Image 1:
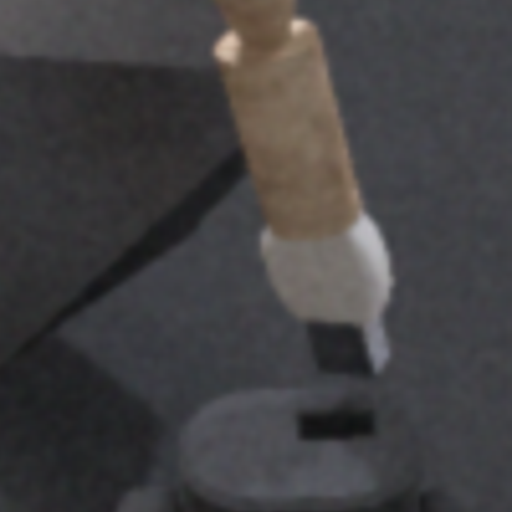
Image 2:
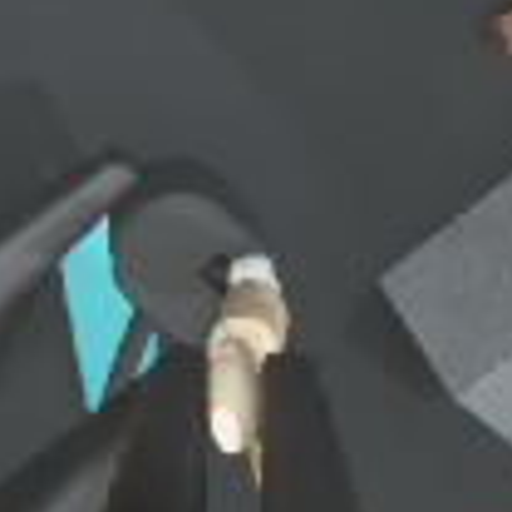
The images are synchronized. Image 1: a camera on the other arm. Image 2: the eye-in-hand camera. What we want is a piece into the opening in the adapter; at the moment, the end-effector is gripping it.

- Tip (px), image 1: (354,364)
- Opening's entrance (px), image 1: (336,423)
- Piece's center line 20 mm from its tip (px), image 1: (307,193)
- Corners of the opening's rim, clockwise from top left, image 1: (298,410), (371,408), (375,435), (300,438)
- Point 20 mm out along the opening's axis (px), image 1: (339,250)
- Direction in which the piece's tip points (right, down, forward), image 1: [0.23, 0.80, 0.55]
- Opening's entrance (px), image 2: (226,281)
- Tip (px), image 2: (263,280)
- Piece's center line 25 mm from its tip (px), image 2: (250,331)
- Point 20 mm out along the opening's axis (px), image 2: (238,347)
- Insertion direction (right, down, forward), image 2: [-0.07, -0.31, 0.95]
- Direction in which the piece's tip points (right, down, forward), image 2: [0.08, -0.15, 0.99]
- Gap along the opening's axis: 3.8 mm
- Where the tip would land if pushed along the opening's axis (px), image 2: (260,269)
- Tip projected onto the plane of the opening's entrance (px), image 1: (353,394)
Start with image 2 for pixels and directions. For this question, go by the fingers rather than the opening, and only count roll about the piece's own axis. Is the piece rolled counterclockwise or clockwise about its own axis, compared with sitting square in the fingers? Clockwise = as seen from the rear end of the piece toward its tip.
Counterclockwise
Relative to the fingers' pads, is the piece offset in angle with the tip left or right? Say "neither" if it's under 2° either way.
Right
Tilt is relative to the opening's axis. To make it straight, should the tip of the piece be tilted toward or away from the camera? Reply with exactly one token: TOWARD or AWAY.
TOWARD
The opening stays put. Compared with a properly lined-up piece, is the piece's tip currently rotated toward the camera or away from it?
The tip is rotated 12° away from the camera.
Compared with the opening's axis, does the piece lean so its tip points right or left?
Right
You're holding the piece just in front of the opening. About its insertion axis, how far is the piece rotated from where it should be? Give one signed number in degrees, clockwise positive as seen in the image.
+28°
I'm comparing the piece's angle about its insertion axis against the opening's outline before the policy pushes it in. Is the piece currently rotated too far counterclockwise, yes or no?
No.
